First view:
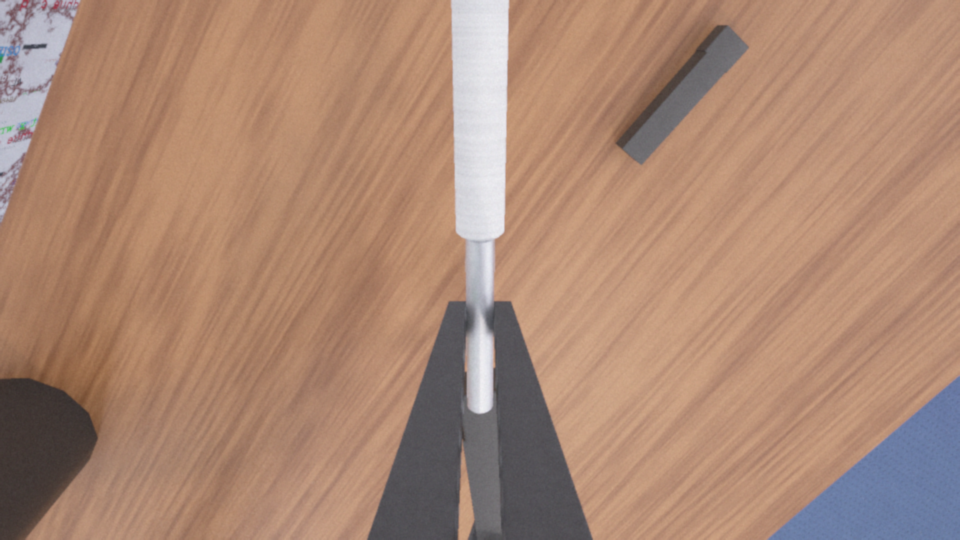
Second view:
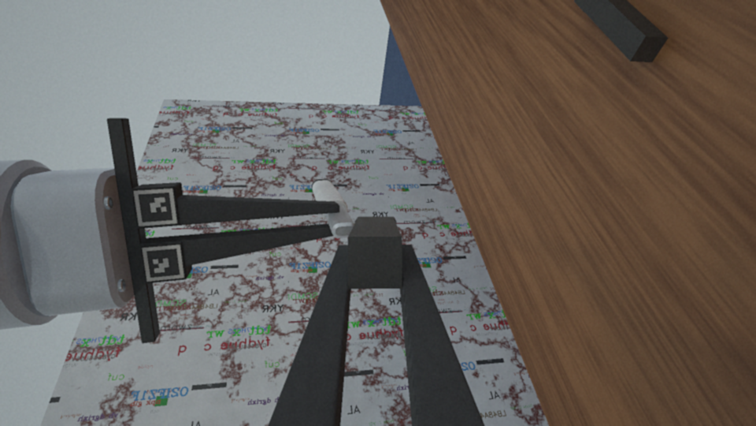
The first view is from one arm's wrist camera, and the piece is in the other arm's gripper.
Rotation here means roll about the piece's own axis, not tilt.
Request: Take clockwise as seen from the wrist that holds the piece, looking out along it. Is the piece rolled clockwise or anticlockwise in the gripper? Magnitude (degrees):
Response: 0°
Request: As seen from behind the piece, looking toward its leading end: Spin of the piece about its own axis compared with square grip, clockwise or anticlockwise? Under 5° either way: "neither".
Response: neither
